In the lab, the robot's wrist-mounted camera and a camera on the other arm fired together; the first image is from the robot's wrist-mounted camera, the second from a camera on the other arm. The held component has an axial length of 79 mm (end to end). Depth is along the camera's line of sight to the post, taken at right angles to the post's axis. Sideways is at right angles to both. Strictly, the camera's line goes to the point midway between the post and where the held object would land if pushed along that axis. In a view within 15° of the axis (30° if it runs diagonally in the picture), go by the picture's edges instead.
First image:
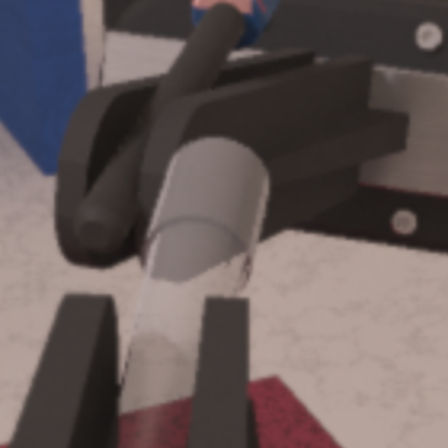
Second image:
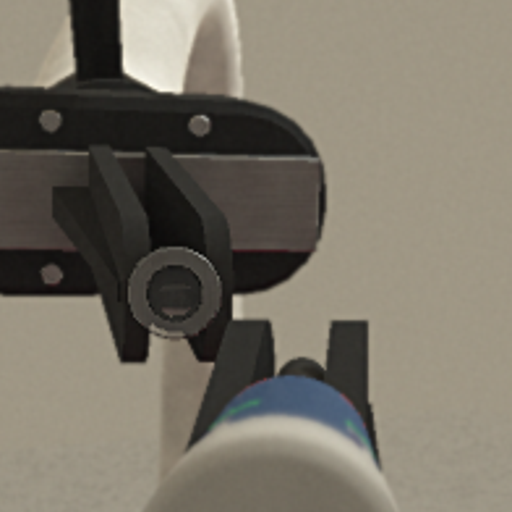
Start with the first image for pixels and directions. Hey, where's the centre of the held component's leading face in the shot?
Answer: (218, 180)

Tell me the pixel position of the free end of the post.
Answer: (95, 234)

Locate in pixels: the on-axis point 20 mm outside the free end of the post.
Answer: (35, 332)

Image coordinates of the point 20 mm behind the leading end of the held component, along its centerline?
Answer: (190, 286)

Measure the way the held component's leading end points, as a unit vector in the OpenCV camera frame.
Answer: [0.10, -0.59, 0.80]

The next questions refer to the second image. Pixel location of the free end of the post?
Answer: (302, 383)

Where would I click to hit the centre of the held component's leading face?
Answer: (175, 293)

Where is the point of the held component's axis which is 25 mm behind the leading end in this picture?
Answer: (175, 296)

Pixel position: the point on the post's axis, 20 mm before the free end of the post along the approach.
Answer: (304, 371)

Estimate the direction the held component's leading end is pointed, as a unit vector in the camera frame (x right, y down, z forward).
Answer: [0.16, 0.01, -0.99]

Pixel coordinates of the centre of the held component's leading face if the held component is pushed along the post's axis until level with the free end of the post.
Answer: (172, 293)

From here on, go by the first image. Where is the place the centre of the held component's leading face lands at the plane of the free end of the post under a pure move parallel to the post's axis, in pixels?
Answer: (223, 171)

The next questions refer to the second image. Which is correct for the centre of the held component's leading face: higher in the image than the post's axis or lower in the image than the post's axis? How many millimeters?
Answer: Higher, 10.5 mm

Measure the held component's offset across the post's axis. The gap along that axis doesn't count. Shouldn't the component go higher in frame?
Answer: No

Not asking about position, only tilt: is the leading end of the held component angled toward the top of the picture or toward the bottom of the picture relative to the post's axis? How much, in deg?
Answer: Up, 1°

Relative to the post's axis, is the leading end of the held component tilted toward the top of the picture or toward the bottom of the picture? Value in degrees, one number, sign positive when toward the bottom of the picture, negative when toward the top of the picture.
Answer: -1

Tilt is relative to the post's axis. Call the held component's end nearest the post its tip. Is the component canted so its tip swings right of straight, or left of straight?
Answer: Right

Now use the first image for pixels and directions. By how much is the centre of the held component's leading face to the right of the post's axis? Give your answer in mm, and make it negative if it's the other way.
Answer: 8.9

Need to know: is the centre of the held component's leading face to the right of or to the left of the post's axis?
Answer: Right

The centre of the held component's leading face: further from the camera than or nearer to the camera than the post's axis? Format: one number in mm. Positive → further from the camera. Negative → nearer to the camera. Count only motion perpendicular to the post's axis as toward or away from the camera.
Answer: -16.0

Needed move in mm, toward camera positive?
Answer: -16.0 mm

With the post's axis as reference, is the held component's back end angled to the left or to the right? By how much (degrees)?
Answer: Right, 6°

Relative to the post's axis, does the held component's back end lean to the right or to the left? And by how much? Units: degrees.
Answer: Right, 6°
